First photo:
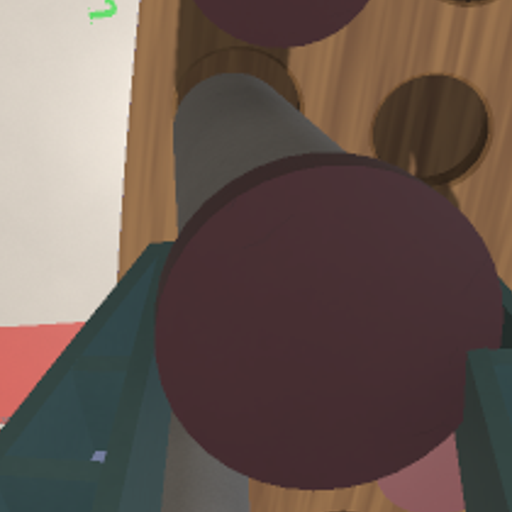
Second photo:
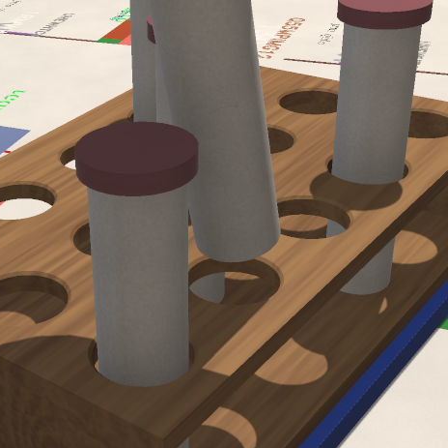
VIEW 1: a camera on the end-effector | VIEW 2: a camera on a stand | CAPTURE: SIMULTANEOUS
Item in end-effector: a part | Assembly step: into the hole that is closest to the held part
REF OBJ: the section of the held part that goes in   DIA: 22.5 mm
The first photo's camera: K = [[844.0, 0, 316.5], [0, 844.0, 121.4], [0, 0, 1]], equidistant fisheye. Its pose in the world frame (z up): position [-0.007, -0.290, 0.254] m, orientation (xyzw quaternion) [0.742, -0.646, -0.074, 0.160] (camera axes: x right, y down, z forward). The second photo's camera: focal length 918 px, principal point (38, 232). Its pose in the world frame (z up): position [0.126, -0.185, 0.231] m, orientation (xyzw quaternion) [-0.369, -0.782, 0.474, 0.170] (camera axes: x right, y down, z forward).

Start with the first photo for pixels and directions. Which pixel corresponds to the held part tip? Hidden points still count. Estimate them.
(231, 131)
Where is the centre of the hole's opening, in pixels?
(238, 110)
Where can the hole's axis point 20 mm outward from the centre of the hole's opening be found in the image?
(239, 146)
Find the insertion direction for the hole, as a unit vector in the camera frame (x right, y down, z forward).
[-0.10, -0.33, 0.94]
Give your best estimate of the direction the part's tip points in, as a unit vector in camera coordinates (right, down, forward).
[-0.17, -0.15, 0.97]
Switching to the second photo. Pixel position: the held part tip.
(237, 237)
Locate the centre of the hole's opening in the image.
(232, 276)
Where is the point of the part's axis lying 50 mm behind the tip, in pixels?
(211, 74)
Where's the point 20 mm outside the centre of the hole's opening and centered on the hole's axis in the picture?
(234, 213)
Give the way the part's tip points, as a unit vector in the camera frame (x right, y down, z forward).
[0.25, 0.78, 0.57]
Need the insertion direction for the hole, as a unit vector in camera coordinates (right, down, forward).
[0.08, 0.87, 0.49]
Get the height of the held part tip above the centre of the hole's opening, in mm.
13.1 mm
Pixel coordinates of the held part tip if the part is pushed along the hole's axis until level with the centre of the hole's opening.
(236, 278)
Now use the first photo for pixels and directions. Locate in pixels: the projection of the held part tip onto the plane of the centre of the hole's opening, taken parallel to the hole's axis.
(231, 109)
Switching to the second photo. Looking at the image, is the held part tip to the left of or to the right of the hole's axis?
Right
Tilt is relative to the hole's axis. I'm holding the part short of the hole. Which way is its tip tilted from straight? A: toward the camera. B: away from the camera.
B
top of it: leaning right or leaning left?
left
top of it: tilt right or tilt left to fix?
right
